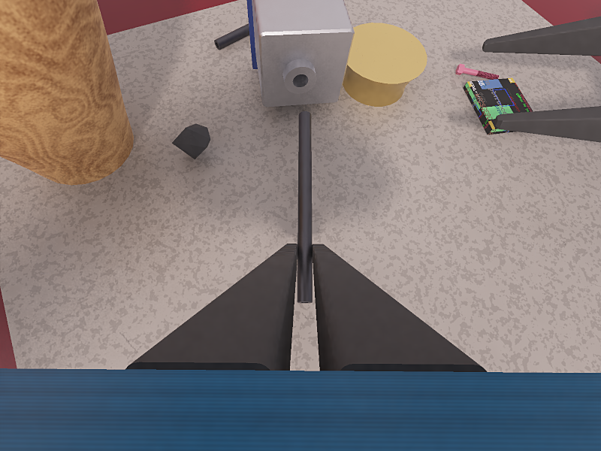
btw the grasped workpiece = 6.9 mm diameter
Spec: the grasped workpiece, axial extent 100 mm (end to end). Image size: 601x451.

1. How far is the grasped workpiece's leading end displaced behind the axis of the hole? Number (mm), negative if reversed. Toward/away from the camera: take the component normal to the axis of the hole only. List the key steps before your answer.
Tip at [305, 115], hole at [300, 80]
Gap along the axis ≈ 20.0 mm
Pushed straight in, it lands at [299, 88]
Its miss has a component of 7.1 px away from the viewer
Scale that way ≈ 1.4 px/mm
Offset = 7.1 / 1.4 = 5.1 mm
Final answer: +5.1

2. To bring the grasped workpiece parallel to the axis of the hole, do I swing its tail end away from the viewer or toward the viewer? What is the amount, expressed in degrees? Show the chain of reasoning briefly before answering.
If it were straight, the grasped workpiece would be seen about 48° from end-on
It's seen about 51° from end-on
Its tail end leans 51 - 48 = 3° away from the viewer, so its tip points toward the viewer
Final answer: Toward, 3°

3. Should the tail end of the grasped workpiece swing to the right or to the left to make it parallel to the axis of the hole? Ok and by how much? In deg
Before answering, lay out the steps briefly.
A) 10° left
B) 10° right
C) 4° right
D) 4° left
Tip at [305, 115]
50 mm back along its center line: [304, 198]
If it were straight, that would be at [321, 194]
The difference has a component of 17.0 px to the left
At about 2.04 px/mm, that's 17.0 / 2.04 = 8.3 mm
Its tail end leans asin(8.3 / 50) = 10° that way, so its tip points to the right
Final answer: B
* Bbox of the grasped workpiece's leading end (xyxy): [298, 111, 311, 119]
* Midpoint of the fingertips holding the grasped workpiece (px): [304, 248]
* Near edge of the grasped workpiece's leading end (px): [304, 111]
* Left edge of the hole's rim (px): [292, 82]
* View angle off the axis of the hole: 43°
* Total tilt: 10°
